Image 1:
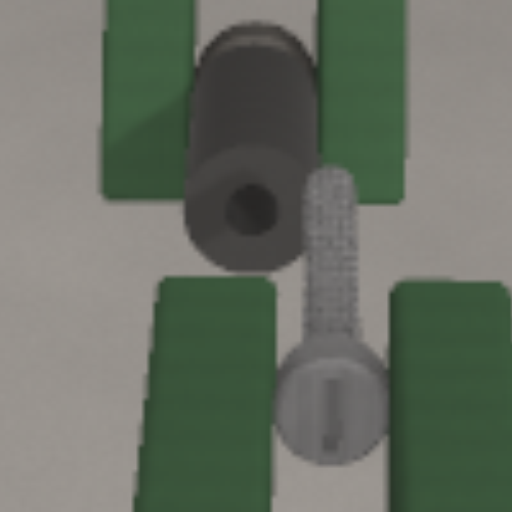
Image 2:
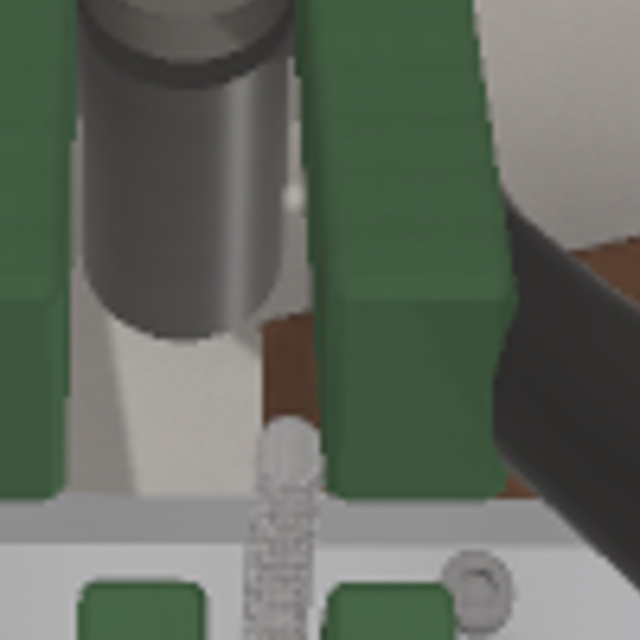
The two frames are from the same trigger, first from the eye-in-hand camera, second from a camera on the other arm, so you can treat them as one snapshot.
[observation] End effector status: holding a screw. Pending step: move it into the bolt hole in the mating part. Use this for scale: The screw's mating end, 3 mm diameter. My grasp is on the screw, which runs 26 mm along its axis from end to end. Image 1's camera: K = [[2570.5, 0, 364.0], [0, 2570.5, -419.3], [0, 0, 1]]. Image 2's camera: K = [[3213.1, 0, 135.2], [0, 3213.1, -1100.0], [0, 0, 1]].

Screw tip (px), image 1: (330, 188)
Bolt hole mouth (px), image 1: (252, 210)
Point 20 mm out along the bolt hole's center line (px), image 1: (248, 364)
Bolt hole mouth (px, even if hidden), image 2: (182, 245)
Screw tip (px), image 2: (290, 448)
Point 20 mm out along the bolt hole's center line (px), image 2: (178, 489)
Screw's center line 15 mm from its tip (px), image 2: (274, 618)
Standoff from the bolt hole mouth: 7.5 mm
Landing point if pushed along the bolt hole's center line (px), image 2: (295, 352)
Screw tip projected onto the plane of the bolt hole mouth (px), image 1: (327, 138)
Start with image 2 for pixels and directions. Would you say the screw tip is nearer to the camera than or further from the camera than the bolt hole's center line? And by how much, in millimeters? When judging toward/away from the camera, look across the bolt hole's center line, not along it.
Nearer, 4.4 mm
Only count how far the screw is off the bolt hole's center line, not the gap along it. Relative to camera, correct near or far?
Far
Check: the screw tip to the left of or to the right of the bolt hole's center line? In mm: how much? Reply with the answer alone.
Right, 4.8 mm
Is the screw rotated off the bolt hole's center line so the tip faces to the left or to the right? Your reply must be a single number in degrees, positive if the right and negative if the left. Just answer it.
1
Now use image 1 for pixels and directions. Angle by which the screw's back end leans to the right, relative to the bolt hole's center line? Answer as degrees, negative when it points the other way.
-1
